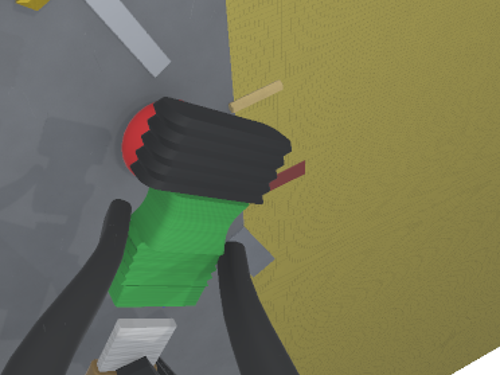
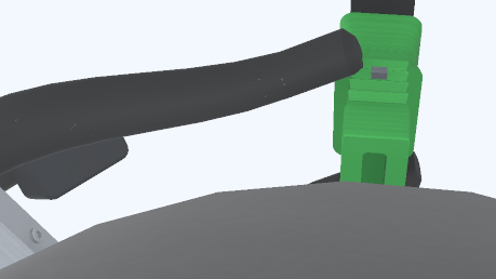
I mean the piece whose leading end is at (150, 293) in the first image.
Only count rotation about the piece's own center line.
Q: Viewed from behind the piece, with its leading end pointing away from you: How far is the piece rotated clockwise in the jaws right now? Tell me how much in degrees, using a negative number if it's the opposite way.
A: -24.8

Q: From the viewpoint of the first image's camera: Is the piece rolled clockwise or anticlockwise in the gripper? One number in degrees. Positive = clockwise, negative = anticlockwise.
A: -24.8
